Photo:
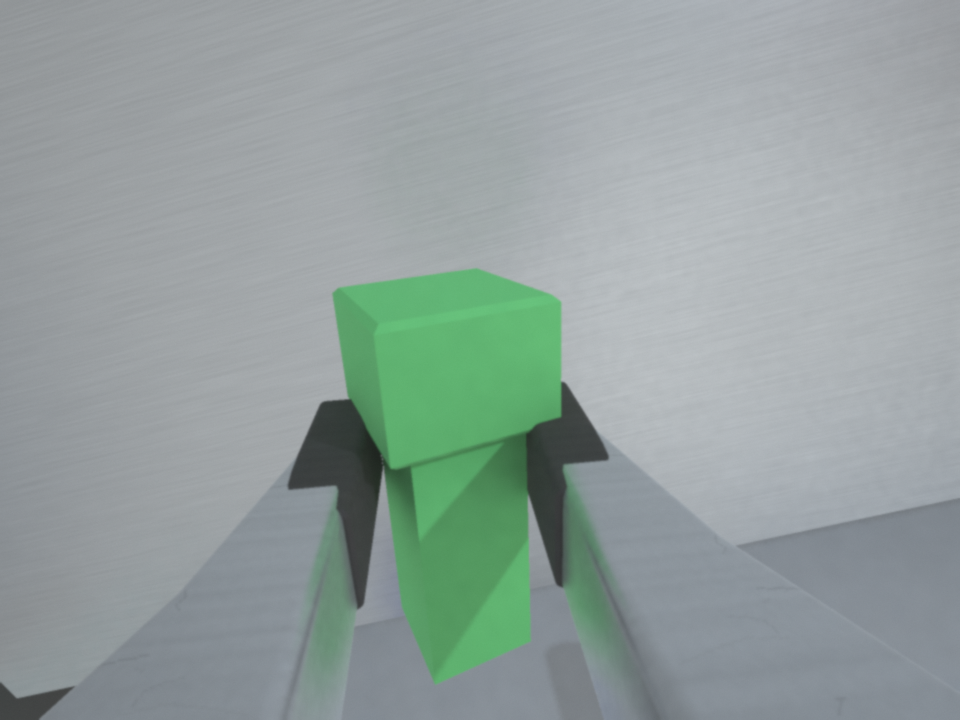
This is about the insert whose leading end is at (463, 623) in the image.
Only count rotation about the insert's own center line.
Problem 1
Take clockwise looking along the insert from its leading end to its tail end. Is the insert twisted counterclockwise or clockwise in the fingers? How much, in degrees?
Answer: 20 deg clockwise

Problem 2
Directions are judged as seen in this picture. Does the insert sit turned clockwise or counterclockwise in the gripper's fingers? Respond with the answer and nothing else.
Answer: counterclockwise
